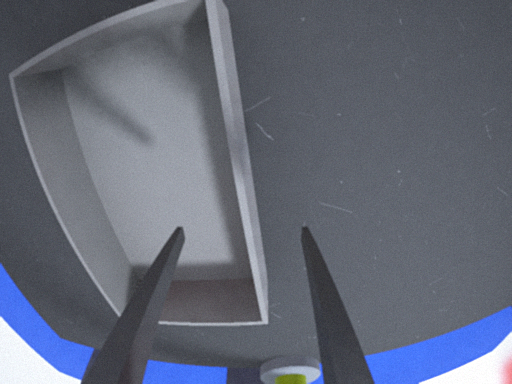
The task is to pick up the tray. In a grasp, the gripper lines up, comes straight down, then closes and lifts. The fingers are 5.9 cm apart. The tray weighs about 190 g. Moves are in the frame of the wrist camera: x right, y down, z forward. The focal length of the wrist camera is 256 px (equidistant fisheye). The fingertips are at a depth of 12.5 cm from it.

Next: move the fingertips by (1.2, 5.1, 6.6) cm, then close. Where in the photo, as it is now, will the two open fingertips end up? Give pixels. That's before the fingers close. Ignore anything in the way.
(225, 282) and (300, 282)

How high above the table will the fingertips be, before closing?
2.6 cm

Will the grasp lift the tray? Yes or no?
Yes
